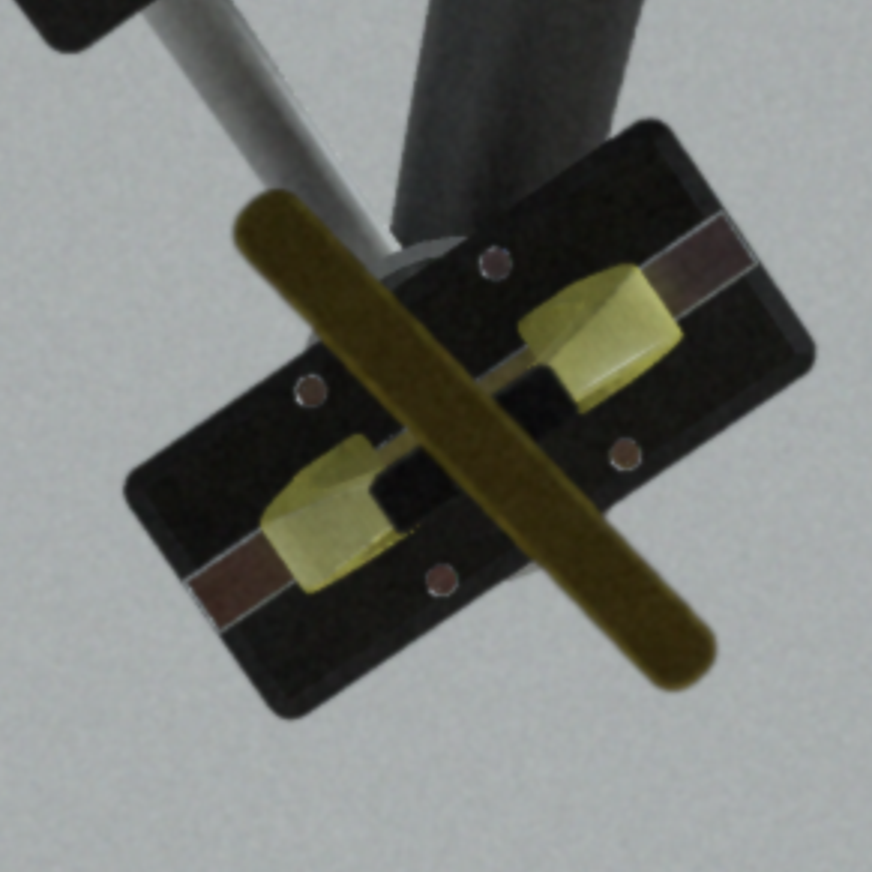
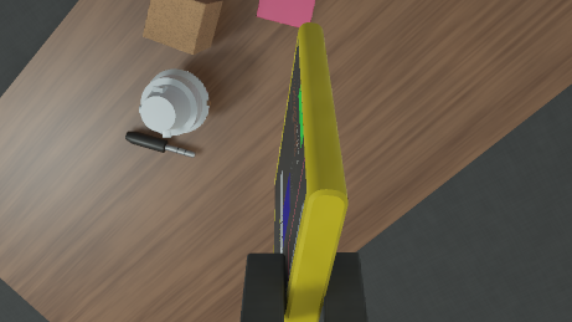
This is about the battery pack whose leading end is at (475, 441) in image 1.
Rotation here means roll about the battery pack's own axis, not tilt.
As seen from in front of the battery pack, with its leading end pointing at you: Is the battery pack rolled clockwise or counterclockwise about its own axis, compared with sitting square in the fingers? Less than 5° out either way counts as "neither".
Counterclockwise
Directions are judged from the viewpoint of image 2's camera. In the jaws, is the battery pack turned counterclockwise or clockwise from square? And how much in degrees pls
Clockwise, 9°
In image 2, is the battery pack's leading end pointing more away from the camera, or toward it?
Away
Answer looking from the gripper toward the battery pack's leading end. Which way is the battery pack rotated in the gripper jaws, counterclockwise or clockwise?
Clockwise
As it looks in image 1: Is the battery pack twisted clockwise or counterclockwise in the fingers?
Counterclockwise
